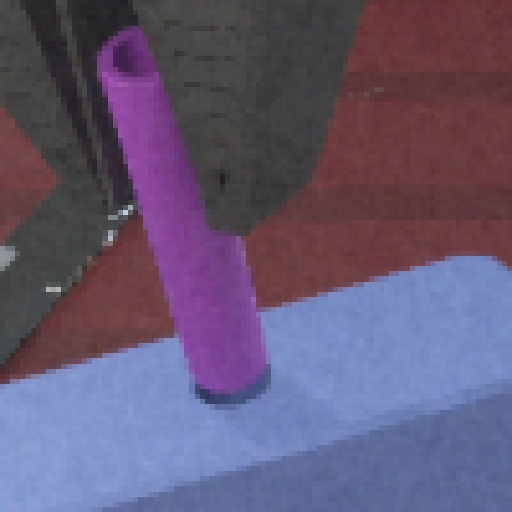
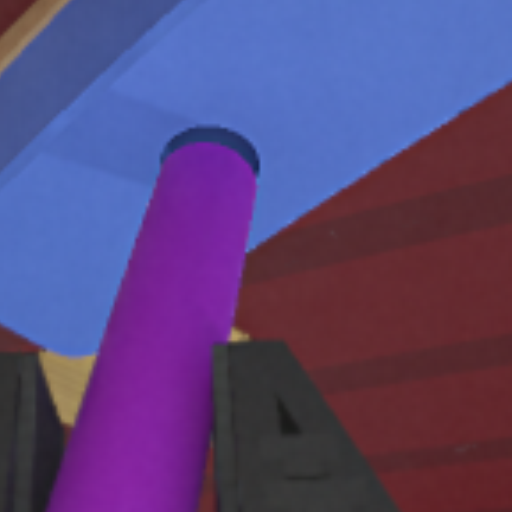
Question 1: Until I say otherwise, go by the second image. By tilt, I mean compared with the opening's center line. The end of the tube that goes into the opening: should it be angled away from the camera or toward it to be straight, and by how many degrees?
Toward the camera, 8°
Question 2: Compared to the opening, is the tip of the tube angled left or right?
Right.
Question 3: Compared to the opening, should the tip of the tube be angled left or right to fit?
Left.
